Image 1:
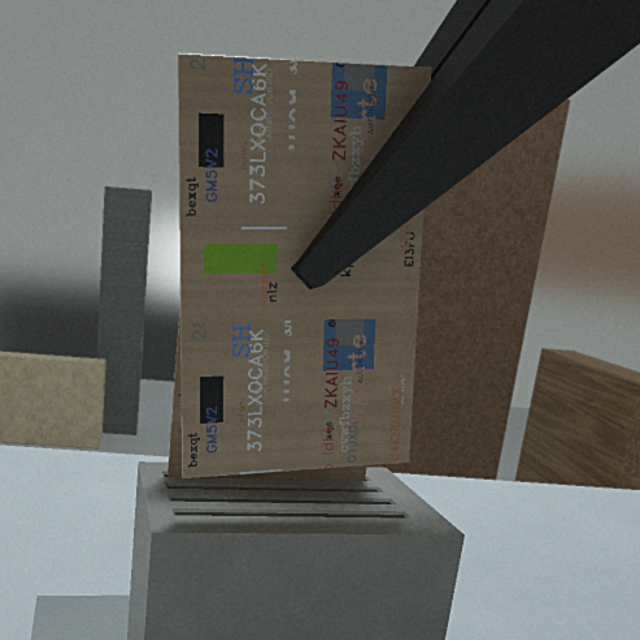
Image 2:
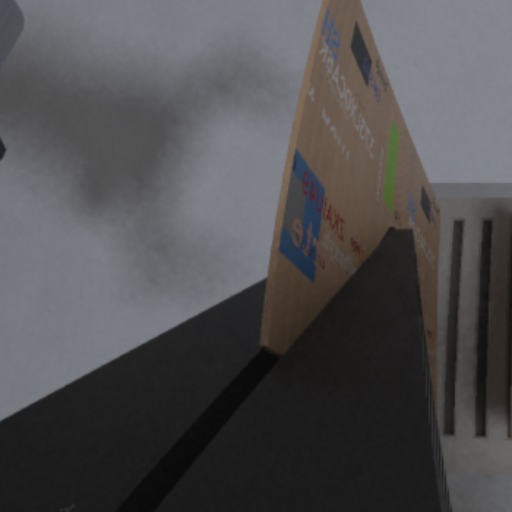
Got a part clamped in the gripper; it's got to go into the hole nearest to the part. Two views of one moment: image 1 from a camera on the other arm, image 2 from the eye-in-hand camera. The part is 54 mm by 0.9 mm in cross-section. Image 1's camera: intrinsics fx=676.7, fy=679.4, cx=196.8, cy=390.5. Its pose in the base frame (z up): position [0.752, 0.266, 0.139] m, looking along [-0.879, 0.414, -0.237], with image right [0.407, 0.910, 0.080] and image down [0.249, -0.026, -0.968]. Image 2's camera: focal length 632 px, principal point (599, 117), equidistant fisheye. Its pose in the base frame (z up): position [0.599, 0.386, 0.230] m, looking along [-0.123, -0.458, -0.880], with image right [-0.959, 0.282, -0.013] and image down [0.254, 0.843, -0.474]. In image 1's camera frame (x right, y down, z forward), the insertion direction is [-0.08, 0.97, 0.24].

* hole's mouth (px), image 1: (293, 513)
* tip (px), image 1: (299, 469)
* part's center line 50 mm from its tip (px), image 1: (304, 243)
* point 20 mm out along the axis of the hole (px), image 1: (303, 430)
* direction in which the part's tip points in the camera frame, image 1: [0.01, 0.98, 0.19]
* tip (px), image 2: (435, 314)
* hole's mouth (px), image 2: (451, 324)
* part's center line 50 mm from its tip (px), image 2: (377, 233)
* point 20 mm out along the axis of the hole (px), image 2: (430, 308)
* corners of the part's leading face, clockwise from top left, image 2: (437, 214), (440, 214), (437, 422), (433, 422)
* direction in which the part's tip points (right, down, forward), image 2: [-0.05, 0.54, 0.84]
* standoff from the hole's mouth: 11 mm
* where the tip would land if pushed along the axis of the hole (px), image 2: (447, 322)
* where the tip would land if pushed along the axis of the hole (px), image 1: (293, 515)
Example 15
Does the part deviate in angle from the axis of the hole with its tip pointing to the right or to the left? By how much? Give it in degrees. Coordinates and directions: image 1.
right, 5°
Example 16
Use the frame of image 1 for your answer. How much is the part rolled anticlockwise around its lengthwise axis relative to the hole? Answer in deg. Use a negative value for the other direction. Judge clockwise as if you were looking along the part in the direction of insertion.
3
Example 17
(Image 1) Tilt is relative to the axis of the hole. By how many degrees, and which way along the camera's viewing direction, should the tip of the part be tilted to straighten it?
2° away from the camera
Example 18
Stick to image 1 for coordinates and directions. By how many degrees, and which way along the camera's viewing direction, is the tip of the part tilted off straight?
2° toward the camera
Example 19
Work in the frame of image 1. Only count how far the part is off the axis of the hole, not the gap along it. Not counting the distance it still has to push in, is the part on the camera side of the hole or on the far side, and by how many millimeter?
On the camera side, 1 mm.
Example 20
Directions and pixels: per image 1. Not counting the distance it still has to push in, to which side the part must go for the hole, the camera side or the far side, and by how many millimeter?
To the far side, 1 mm.
